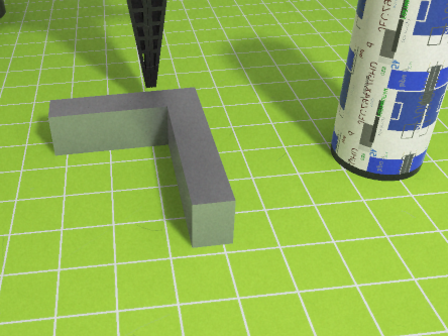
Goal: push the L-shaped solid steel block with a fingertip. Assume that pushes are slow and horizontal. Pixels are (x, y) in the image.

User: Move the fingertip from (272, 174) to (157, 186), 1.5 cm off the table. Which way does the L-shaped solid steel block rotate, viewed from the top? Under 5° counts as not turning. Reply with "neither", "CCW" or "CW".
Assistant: CW
